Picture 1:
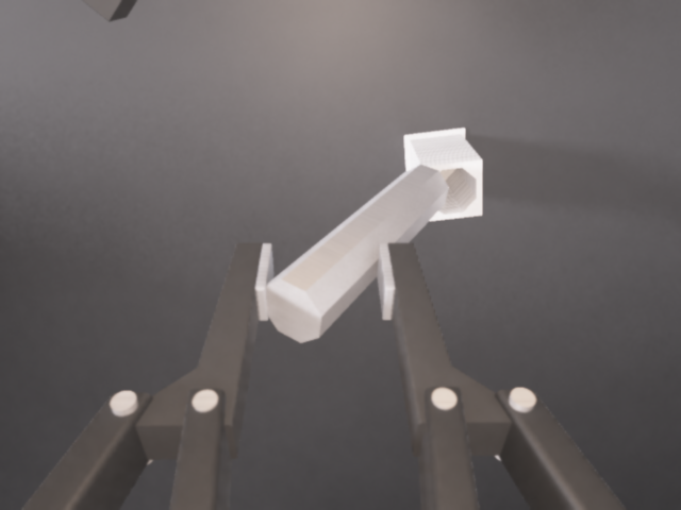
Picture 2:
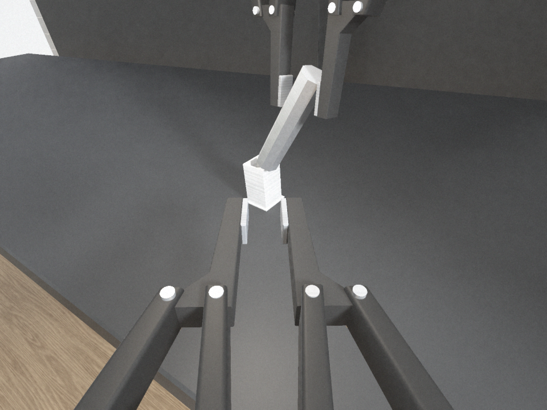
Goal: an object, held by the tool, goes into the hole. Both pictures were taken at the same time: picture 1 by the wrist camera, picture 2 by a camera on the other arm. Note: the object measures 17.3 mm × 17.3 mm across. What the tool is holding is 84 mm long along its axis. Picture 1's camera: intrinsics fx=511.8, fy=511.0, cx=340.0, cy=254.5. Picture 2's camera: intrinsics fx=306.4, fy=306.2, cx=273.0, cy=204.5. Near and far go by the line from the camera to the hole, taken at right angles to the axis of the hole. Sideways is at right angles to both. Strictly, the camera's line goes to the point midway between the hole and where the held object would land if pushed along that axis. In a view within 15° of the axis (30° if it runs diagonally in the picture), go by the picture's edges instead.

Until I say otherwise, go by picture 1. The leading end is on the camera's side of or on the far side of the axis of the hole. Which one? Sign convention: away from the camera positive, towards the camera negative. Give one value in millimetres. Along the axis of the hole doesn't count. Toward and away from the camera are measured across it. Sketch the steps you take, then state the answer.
Picture 1: leading end at (424, 188), hole at (452, 191)
Picture 2: leading end at (267, 162), hole at (261, 162)
Let g be the gap along the axis, d the offset away from picture 1's camera, and s the offset to the right in picture 1
s ≈ -8.6 mm
In picture 1 it looks -6.0 mm out along the axis: 0.41 g + 0.91 d + 0.05 s = -6.0
In picture 2 it looks -0.6 mm out along the axis: 0.89 g + 0.43 d + 0.17 s = -0.6
Solving: g = 5.0 mm, d = -8.4 mm
Answer: -8.4

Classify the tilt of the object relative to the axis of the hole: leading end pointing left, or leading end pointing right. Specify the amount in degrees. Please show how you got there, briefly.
Leading end at (424, 188)
50 mm back along its center line: (357, 250)
If it were straight, that would be at (451, 251)
The difference has a component of 84.6 px left
At about 3.47 px/mm, that's 84.6 / 3.47 = 24.4 mm
Its rear end leans asin(24.4 / 50) = 29° that way, so its leading end points right
Answer: right, 29°
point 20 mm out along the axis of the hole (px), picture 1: (464, 212)
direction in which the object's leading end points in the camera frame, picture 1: [0.51, -0.46, 0.72]
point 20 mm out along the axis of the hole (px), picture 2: (259, 140)
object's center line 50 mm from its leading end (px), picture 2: (292, 116)
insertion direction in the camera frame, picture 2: [0.06, 0.81, 0.59]
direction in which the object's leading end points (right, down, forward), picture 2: [-0.36, 0.52, 0.78]
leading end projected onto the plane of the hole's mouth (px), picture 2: (267, 167)
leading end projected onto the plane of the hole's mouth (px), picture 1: (422, 183)

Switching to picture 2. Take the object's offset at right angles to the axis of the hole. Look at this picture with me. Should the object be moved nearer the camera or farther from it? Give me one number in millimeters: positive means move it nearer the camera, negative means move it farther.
-10.9 mm

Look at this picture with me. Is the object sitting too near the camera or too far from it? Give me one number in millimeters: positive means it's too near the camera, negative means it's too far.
+10.9 mm
